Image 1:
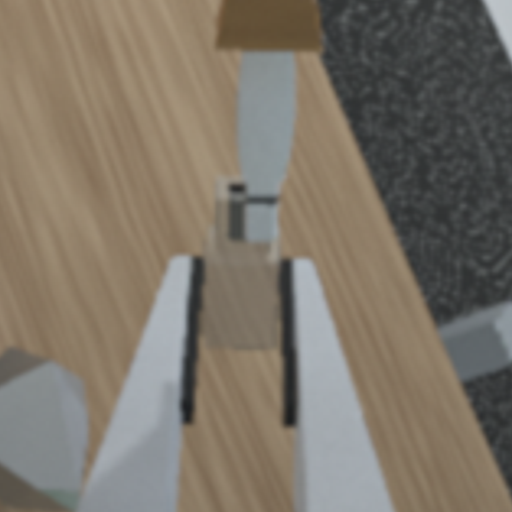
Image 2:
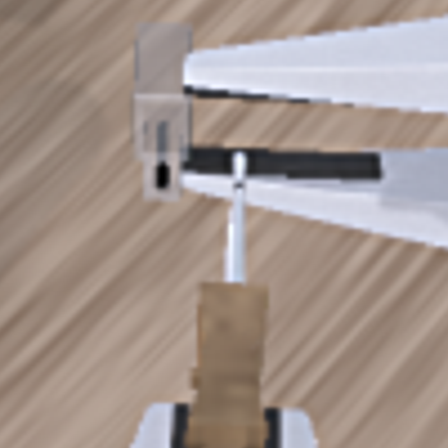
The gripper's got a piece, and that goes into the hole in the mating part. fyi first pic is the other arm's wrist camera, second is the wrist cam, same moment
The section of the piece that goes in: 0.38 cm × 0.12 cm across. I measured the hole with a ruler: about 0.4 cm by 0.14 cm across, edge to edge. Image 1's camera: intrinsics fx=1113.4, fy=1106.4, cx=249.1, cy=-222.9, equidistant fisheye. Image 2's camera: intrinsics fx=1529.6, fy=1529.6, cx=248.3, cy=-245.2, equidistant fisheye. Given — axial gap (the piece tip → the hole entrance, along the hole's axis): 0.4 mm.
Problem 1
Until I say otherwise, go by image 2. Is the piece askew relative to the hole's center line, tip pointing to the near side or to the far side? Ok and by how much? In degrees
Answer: 0°
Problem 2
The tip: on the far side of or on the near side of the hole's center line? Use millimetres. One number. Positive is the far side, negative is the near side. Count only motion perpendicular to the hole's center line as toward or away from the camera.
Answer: -1.6
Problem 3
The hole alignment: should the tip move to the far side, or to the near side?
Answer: far side
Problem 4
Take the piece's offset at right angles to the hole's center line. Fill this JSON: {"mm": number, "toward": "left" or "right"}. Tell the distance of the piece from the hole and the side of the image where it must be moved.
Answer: {"mm": 9.4, "toward": "left"}
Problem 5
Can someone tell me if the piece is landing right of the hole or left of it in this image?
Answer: It's landing right of it.
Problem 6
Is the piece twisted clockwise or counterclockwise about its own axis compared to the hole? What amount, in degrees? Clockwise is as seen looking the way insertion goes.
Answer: Hard to tell from this view: somewhere between 25° clockwise and 9° counterclockwise. A closer look or another angle would help.
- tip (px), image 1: (260, 238)
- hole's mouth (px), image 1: (243, 188)
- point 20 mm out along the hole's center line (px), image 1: (246, 65)
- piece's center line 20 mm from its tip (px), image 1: (265, 106)
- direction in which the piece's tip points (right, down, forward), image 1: [-0.02, 0.95, 0.32]
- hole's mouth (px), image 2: (162, 176)
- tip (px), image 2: (240, 165)
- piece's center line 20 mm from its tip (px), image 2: (235, 267)
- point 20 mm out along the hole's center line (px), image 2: (161, 280)
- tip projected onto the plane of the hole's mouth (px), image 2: (240, 163)
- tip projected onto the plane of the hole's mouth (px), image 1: (260, 240)
